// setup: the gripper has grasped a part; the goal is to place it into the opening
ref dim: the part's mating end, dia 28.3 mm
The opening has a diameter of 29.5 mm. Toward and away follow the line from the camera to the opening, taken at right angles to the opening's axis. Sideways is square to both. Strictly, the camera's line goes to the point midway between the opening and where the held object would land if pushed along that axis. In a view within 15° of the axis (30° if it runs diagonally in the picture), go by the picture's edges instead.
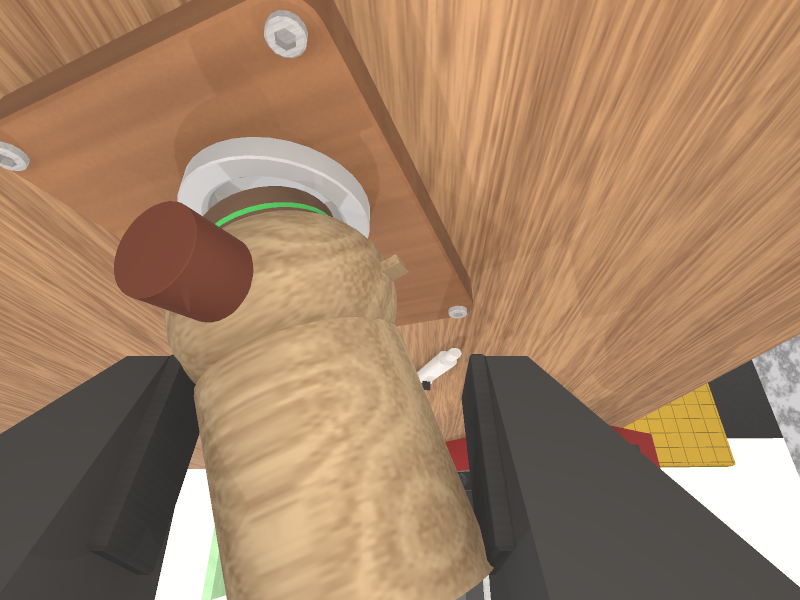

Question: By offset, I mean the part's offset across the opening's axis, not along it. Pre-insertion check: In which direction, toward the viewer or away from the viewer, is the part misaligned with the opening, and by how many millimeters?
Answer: Toward the viewer, 4.7 mm
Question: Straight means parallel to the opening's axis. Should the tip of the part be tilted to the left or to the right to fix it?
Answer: The tip should be tilted to the right.
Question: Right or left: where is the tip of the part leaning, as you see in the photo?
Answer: left
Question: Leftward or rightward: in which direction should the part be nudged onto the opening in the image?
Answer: Rightward
